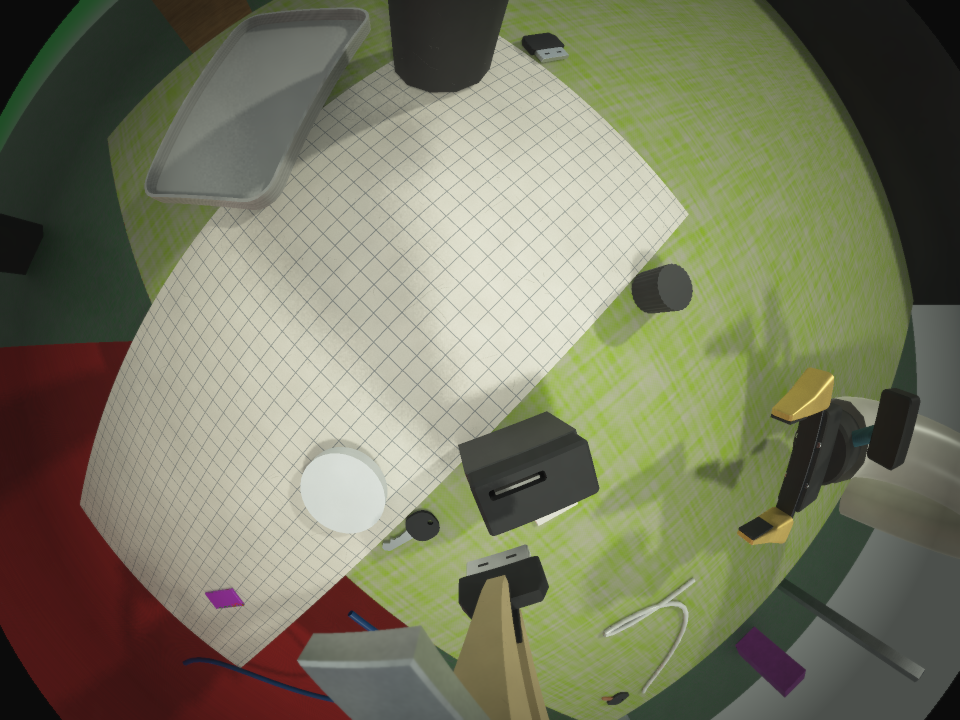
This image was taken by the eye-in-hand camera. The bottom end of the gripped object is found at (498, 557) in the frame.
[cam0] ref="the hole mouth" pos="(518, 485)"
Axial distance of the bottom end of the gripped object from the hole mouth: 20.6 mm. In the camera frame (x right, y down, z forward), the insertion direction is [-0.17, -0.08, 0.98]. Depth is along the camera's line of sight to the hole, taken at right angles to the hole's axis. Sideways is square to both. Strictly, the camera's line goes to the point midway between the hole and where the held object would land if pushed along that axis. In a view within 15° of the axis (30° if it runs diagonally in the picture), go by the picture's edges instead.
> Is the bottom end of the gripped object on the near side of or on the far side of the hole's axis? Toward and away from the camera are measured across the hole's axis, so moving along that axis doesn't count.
far side

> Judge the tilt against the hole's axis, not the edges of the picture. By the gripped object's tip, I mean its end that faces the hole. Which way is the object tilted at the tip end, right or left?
Right

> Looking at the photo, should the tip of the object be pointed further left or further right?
It should be pointed further left.
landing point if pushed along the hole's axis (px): (490, 533)
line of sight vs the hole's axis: 28 deg
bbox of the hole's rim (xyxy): [489, 470, 546, 500]
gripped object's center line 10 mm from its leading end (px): (500, 571)

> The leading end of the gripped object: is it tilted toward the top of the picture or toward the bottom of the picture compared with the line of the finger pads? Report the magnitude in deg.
3 deg up
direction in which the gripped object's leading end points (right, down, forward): [-0.07, -0.09, 0.99]

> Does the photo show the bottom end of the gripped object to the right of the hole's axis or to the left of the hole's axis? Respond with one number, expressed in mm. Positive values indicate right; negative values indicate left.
-21.0

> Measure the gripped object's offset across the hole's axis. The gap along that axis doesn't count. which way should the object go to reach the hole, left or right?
right
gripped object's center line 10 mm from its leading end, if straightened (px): (502, 571)

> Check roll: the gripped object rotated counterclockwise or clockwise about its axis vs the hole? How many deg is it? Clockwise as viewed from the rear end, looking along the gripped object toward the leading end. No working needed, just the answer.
0 deg
